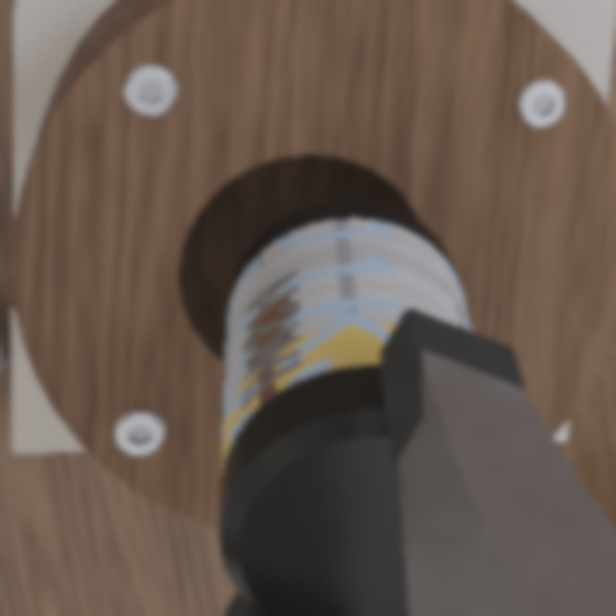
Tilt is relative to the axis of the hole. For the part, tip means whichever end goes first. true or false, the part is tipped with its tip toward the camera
true
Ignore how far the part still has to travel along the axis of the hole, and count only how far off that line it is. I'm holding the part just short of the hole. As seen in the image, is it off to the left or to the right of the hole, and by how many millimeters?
To the right, 4.5 mm
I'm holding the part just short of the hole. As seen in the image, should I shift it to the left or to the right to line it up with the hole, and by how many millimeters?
To the left, 4.5 mm
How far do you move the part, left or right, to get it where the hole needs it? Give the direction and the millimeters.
4.5 mm left
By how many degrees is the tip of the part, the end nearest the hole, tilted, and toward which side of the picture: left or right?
5° to the right
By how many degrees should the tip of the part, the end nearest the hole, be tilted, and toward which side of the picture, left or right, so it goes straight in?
5° to the left
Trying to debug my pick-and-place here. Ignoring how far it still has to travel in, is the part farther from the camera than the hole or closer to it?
Farther
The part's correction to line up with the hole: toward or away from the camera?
Toward
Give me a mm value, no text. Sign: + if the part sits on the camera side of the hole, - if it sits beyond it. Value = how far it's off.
-2.5
